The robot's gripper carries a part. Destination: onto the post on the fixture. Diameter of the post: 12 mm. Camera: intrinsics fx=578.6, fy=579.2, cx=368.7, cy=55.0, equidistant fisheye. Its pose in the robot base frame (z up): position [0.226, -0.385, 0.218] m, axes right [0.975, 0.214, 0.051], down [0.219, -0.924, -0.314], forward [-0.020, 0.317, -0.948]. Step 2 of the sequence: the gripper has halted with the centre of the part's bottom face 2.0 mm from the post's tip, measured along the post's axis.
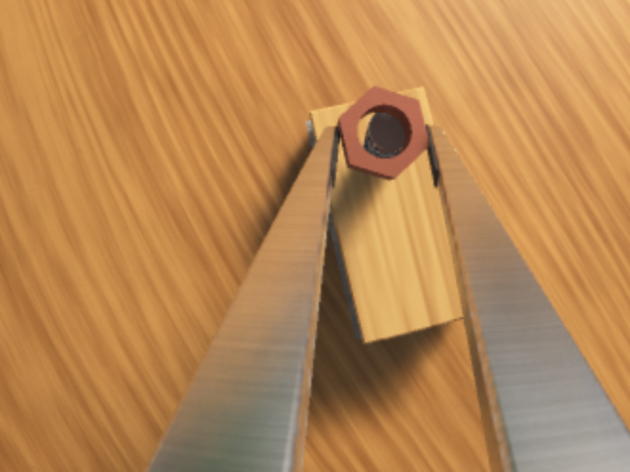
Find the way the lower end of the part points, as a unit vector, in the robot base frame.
[-0.06, 0.03, -1.00]

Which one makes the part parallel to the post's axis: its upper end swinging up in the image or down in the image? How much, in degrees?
2° up

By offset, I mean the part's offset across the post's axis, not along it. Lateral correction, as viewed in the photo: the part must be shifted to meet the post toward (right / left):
Right

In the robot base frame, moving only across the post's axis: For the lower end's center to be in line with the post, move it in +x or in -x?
+x

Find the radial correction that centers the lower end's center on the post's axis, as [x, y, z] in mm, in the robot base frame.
[2.5, 3.1, 0.0]

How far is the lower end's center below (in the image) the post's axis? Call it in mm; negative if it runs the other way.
2

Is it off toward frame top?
No
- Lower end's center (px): (379, 137)
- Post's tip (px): (391, 129)
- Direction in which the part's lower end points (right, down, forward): [-0.10, 0.27, 0.96]
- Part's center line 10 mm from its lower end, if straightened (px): (382, 129)
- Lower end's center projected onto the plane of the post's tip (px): (379, 138)
